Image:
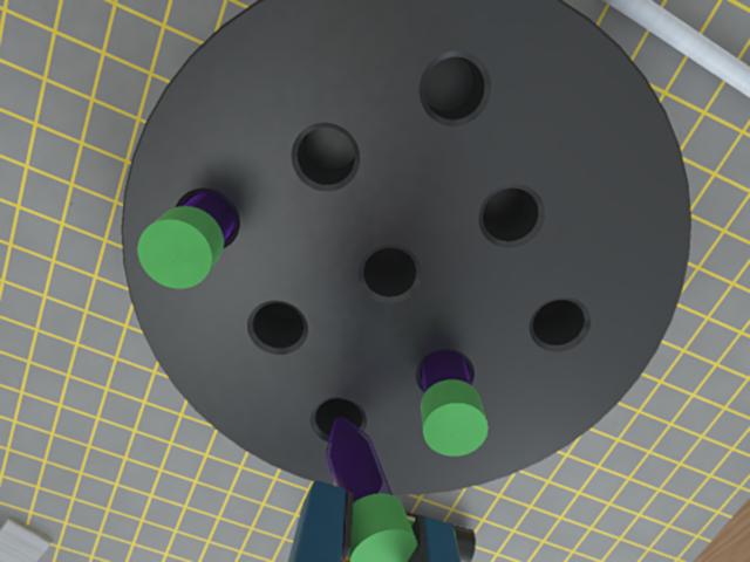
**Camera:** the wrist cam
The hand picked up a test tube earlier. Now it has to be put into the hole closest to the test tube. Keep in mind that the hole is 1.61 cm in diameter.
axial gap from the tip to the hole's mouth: 2.1 mm
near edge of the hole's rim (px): [340, 400]
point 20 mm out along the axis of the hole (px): [334, 460]
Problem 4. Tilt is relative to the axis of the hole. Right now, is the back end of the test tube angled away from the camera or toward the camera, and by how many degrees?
Away from the camera, 4 degrees
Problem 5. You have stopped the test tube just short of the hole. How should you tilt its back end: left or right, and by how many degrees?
Left, 17°
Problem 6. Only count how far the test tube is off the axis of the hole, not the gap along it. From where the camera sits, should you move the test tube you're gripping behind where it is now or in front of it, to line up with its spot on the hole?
Behind
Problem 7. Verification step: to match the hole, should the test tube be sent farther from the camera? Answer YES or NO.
YES
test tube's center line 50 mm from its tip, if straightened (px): [327, 540]
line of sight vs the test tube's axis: 43°
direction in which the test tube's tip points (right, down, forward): [-0.28, -0.47, 0.84]
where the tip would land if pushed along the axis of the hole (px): [340, 417]
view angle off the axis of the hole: 36°
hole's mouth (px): [338, 421]
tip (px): [339, 420]
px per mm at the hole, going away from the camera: 2.5
